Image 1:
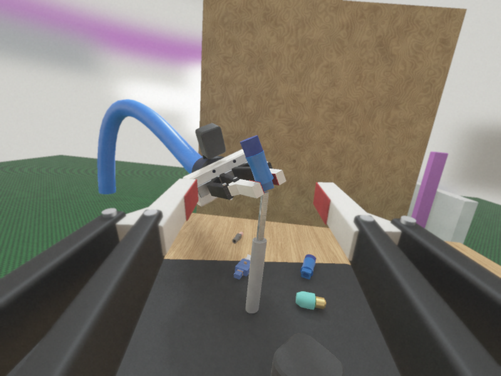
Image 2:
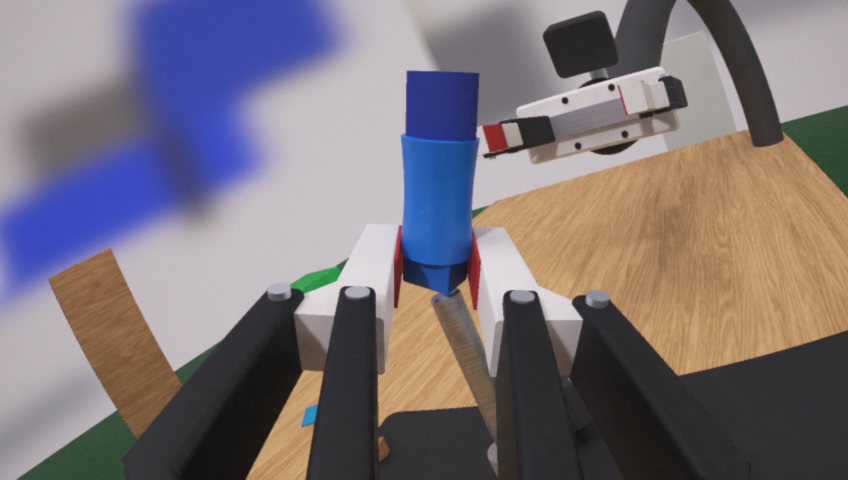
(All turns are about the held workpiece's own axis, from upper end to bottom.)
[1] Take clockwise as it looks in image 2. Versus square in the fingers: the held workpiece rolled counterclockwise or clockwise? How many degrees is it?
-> 31° clockwise

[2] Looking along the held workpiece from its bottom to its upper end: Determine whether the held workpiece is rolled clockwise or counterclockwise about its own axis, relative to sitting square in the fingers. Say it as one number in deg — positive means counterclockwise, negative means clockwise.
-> 31

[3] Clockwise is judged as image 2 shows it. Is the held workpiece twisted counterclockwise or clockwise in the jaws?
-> Clockwise
